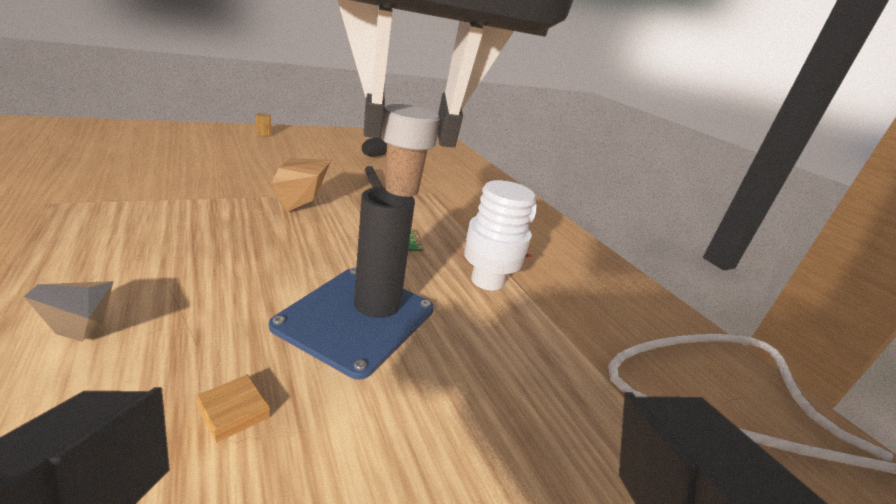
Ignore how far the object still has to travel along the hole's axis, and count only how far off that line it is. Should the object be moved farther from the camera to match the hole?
No

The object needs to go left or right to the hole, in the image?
Left

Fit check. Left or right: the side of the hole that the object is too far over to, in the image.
Right

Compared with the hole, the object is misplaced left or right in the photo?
Right
